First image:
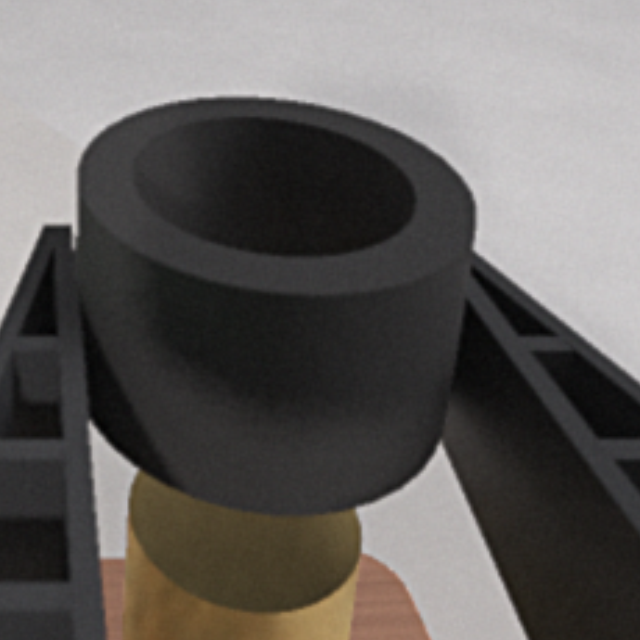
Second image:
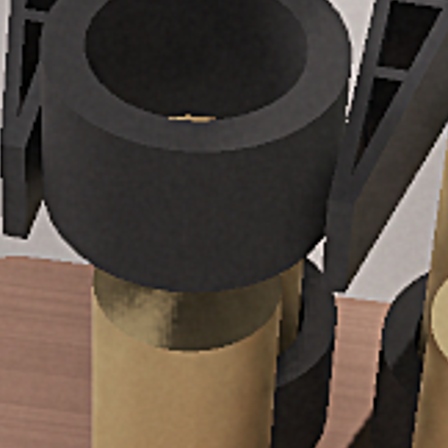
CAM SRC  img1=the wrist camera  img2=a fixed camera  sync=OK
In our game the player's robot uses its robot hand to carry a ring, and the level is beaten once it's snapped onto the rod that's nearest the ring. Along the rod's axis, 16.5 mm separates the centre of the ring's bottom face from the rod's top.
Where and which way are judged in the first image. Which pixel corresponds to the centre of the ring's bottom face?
(253, 376)
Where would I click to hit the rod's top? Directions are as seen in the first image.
(243, 513)
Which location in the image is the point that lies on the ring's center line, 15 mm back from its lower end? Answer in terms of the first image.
(264, 244)
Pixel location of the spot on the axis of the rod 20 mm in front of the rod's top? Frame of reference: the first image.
(257, 351)
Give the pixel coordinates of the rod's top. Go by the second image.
(187, 281)
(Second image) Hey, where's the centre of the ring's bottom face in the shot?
(191, 187)
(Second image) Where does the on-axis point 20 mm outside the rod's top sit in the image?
(192, 162)
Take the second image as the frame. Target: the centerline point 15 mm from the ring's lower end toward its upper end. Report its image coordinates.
(194, 91)
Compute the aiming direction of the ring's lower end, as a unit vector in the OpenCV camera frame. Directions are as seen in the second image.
[-0.06, 0.73, 0.68]
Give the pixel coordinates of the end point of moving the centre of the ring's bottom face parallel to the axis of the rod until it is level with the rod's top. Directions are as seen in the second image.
(187, 285)
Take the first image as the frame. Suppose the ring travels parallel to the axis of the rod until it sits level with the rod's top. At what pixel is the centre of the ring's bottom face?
(241, 508)
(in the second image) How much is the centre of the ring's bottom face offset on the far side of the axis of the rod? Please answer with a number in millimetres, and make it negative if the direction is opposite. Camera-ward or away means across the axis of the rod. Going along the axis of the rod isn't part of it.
-0.7
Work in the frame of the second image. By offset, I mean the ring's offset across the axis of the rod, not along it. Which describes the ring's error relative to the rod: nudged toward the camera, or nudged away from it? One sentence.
It's nudged toward the camera.
